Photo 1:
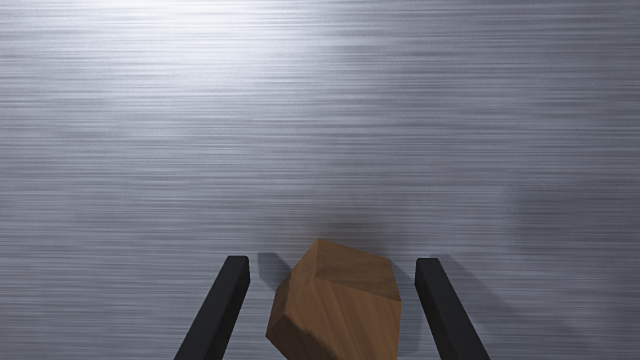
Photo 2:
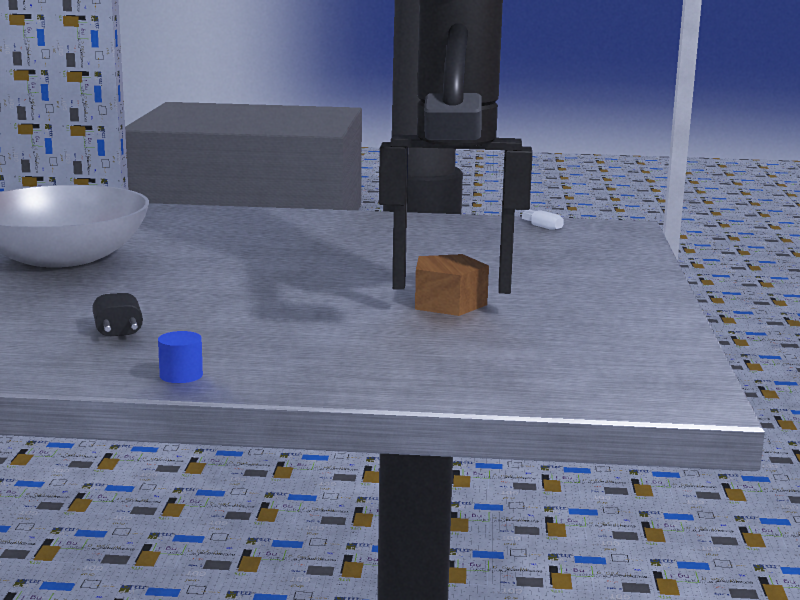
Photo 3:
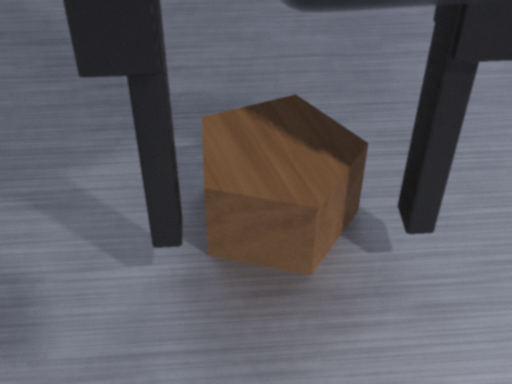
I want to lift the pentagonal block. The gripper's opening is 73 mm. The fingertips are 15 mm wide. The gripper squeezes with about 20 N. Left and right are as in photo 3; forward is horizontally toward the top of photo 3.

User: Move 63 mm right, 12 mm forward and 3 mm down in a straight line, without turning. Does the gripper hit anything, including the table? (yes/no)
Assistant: yes
